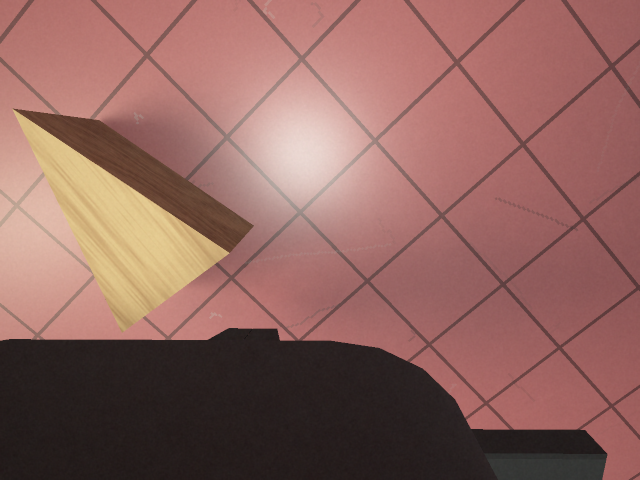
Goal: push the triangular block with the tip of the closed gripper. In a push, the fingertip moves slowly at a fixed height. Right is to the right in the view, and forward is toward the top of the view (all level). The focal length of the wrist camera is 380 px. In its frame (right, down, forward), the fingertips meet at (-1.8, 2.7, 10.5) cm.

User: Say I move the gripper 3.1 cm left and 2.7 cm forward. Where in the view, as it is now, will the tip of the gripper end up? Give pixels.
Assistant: (130, 245)

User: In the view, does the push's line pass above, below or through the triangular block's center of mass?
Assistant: Below it

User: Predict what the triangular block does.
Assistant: It slides, and turns clockwise by about 35° (seen from above).
